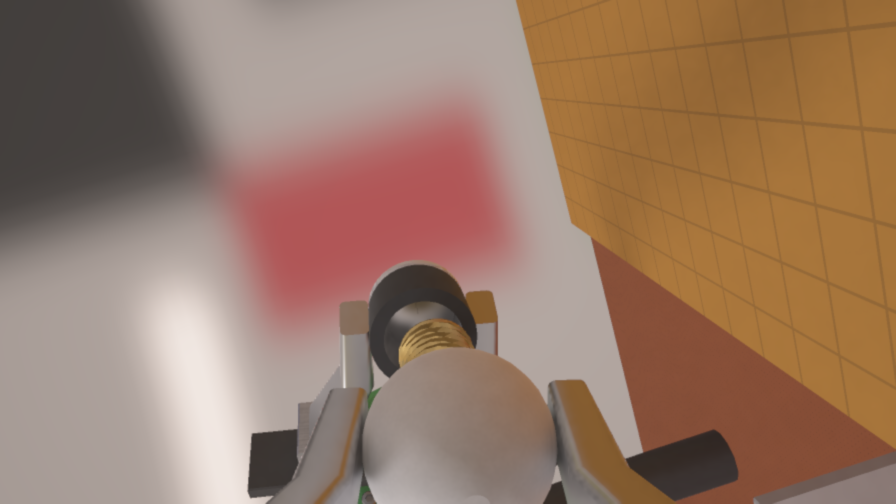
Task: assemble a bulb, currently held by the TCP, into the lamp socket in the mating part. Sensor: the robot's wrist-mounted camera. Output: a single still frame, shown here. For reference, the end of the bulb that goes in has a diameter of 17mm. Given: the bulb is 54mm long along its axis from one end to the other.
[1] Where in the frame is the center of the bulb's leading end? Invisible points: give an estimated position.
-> [435, 350]
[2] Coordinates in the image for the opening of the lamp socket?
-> [423, 339]
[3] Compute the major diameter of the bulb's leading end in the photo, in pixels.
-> 68
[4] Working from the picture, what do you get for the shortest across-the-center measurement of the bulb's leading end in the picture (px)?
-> 61
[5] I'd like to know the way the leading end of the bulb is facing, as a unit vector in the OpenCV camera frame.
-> [-0.12, -0.30, 0.95]
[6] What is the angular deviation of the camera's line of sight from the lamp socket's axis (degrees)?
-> 24
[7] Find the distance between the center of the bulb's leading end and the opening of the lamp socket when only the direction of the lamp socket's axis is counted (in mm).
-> 5
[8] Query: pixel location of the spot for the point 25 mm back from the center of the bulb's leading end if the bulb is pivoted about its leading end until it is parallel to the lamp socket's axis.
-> [448, 404]
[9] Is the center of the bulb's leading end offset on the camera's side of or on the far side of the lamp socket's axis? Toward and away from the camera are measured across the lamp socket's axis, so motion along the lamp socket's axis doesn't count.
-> Far side
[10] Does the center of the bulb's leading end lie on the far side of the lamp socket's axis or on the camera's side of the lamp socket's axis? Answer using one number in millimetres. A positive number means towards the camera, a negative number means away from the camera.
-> -1
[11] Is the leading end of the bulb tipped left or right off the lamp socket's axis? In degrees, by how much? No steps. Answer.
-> 0°
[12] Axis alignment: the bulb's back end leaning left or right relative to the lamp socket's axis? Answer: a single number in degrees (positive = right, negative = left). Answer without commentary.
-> 0
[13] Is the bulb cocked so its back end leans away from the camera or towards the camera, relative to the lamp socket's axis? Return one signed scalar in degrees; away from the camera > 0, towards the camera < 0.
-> 2
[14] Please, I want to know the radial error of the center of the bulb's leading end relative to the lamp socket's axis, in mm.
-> 2
